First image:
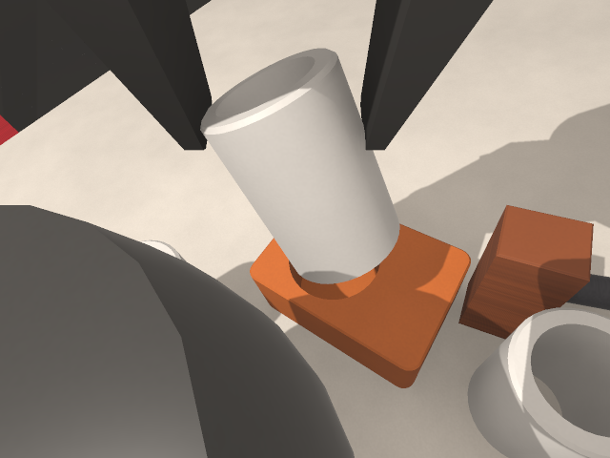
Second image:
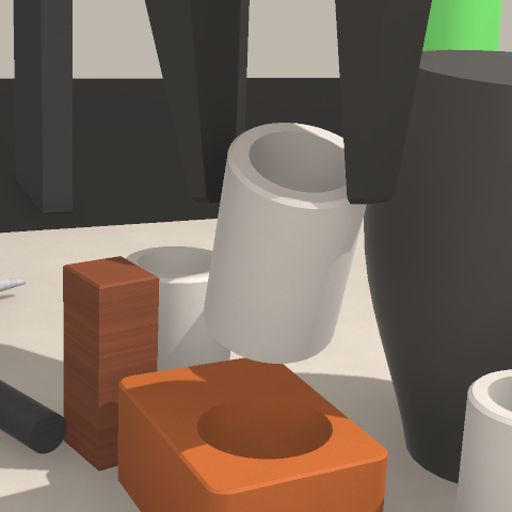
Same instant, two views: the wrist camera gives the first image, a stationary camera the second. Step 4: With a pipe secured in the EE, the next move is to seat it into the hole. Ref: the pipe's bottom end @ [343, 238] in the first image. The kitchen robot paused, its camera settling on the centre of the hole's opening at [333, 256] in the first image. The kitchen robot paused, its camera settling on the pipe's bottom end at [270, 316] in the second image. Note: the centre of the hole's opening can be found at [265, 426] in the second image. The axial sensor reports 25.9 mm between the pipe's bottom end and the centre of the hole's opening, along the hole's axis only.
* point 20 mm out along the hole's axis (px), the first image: [327, 226]
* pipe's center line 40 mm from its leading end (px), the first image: [281, 120]
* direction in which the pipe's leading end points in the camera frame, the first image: [0.42, 0.70, 0.58]
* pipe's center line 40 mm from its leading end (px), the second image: [295, 190]
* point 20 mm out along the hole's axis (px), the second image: [268, 353]
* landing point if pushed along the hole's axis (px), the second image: [265, 409]
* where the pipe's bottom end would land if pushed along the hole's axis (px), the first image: [348, 276]

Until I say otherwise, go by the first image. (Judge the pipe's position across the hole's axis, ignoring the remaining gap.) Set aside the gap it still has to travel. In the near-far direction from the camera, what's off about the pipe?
It's too near the camera.

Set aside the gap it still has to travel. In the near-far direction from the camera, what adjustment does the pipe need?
Move it farther from the camera.

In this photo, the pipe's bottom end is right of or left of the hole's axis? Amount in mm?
right, 4 mm

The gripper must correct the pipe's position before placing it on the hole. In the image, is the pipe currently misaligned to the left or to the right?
To the right

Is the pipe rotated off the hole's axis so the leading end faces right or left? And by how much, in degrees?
right, 14°

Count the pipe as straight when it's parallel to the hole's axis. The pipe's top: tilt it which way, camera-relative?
Toward the camera.

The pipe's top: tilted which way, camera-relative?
Away from the camera.
